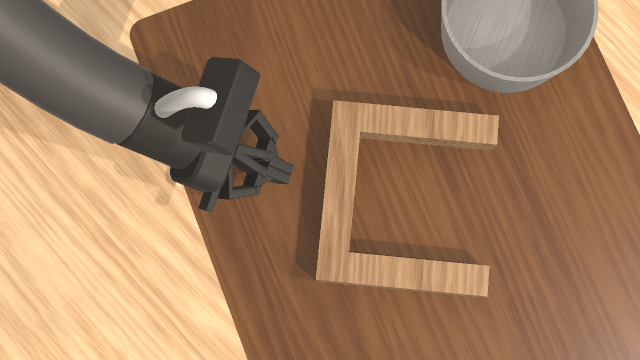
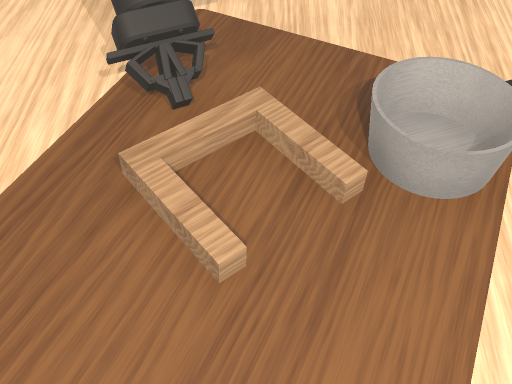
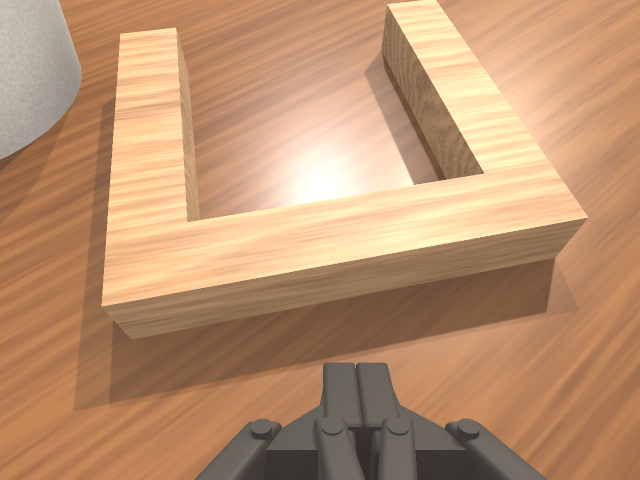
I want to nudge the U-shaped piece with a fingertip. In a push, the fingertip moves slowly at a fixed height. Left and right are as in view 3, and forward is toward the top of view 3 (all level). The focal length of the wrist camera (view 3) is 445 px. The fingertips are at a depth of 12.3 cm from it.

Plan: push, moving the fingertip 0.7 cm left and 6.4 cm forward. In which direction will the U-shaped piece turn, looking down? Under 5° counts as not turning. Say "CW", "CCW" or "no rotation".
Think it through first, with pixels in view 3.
The push goes from [354, 395] to [326, 213].
In view 3, it goes mostly up.
The center of mass is at [322, 160].
The push's line passes through the center of mass.
Pushing up, through the center of mass, slides it with almost no turn.
Answer: no rotation

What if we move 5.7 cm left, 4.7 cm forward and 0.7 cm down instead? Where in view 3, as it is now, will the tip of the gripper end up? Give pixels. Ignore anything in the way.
[184, 263]

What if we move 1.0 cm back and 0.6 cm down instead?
[354, 436]
